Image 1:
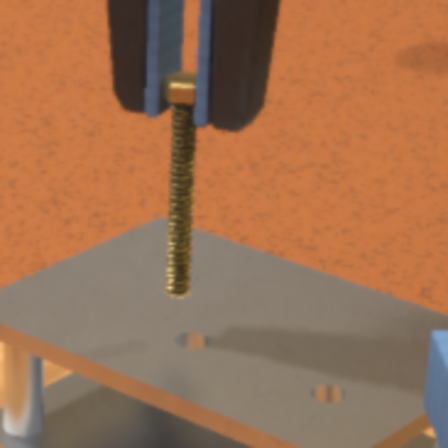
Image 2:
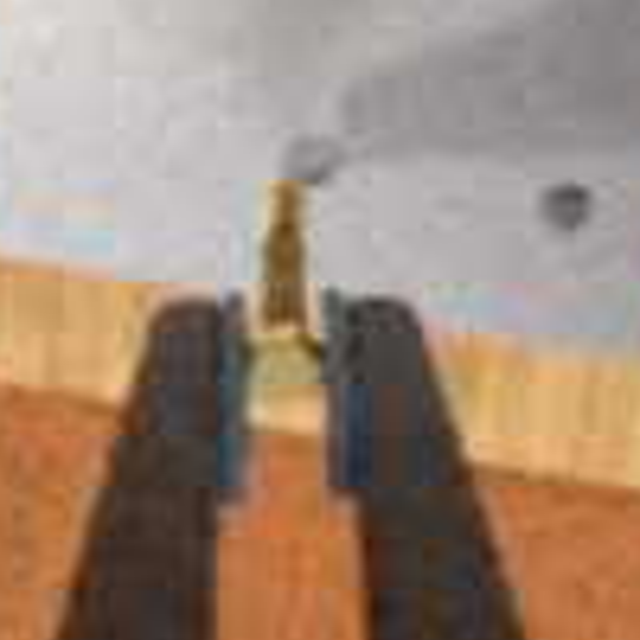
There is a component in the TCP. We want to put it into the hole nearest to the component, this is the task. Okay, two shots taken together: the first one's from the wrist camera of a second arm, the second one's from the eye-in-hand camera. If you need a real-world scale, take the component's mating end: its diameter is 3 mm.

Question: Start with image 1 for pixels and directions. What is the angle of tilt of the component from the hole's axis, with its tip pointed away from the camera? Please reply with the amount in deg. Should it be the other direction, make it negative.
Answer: 0
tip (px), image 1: [177, 293]
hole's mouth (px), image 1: [192, 340]
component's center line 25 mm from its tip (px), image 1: [185, 86]
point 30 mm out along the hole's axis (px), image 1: [202, 95]
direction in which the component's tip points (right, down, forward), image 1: [0.01, 0.88, 0.48]
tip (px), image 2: [282, 195]
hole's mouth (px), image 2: [310, 161]
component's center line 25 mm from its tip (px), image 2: [285, 369]
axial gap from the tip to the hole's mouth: 5.7 mm
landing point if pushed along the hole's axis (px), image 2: [282, 162]
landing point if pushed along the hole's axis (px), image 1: [176, 337]
